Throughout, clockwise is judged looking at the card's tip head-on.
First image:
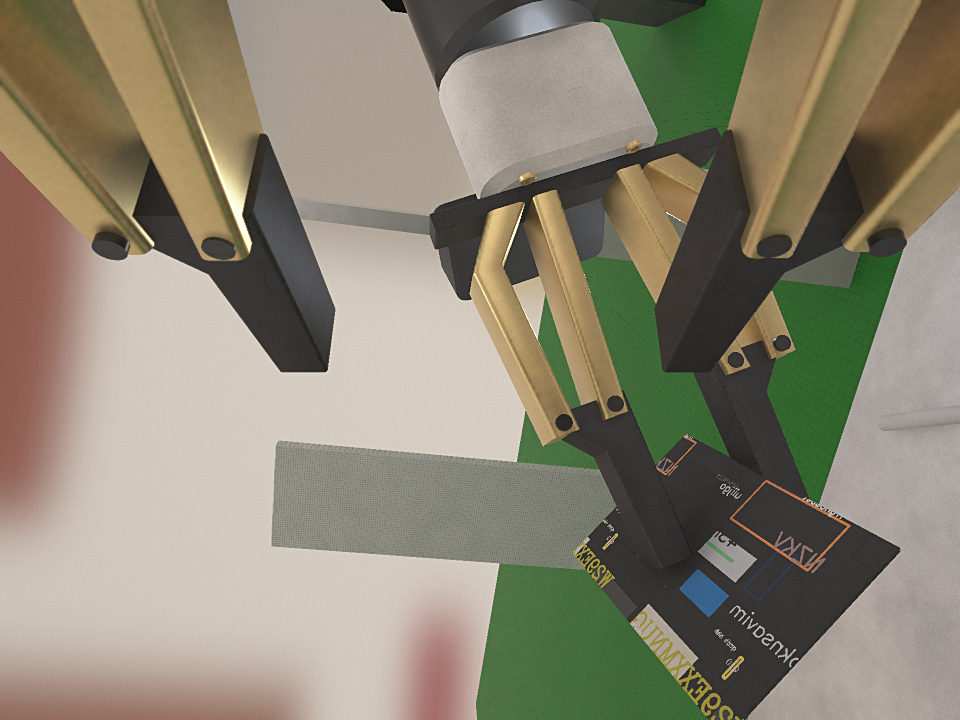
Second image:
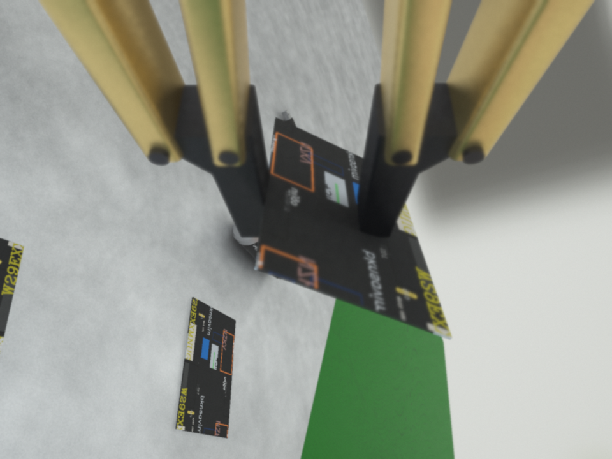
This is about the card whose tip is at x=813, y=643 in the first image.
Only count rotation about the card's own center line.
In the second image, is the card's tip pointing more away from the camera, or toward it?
Away
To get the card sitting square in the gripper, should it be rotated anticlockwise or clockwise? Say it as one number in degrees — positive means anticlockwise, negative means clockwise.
-27
